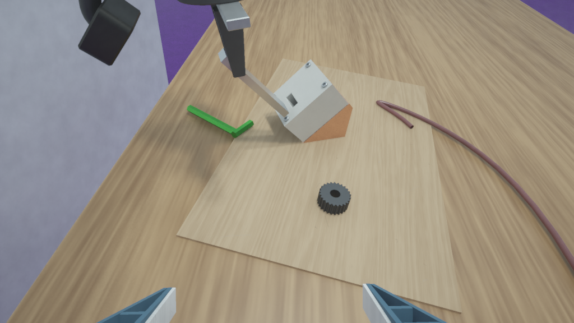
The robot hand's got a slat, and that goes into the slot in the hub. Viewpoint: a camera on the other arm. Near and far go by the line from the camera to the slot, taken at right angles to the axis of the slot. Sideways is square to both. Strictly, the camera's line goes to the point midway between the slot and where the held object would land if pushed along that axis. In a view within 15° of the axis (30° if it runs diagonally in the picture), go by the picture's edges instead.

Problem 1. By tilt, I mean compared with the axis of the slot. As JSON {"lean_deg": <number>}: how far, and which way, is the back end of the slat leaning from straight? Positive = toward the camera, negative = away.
{"lean_deg": -6}

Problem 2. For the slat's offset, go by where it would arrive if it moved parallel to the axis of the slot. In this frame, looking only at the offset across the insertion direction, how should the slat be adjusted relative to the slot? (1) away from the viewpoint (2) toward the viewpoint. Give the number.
1

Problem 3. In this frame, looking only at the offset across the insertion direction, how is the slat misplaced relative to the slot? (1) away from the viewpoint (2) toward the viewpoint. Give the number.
2

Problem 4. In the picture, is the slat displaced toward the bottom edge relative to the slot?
Yes

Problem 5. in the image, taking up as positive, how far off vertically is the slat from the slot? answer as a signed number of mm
-12.1 mm
